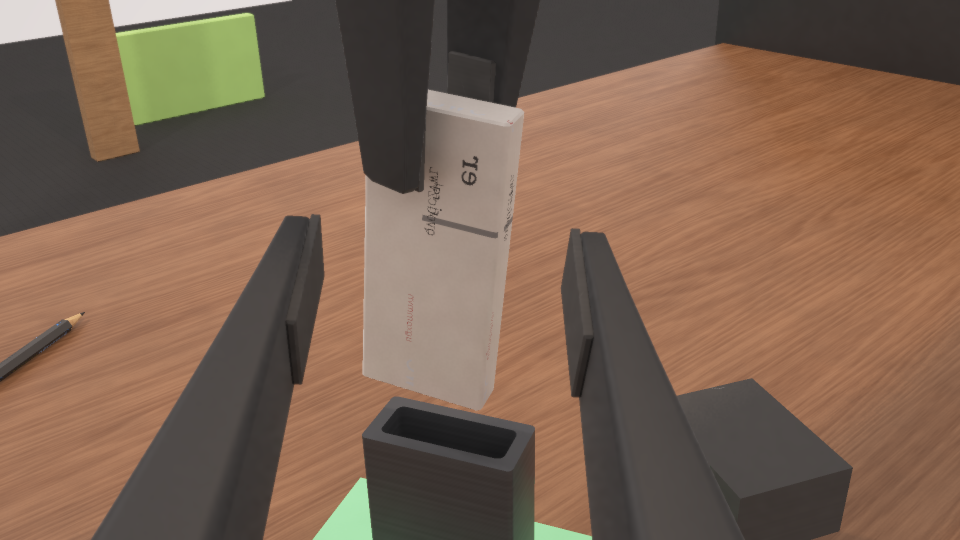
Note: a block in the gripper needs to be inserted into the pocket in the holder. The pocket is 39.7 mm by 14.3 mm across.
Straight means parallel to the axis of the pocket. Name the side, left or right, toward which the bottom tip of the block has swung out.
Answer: left
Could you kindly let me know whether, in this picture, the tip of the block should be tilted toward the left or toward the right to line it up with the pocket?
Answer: The tip should be tilted toward the right.
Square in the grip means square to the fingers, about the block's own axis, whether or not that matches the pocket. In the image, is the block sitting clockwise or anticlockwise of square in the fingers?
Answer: anticlockwise
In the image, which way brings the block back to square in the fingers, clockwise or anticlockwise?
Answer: clockwise
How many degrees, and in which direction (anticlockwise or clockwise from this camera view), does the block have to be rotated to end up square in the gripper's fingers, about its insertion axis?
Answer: 25°, clockwise
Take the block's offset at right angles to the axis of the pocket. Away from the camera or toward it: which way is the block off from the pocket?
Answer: away
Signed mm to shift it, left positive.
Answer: -5.5 mm
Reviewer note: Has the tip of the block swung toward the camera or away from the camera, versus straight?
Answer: The tip has swung 4° away from the camera.
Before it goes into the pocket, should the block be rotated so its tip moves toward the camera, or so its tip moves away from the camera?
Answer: It should be rotated so its tip moves toward the camera.
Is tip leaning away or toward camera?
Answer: away
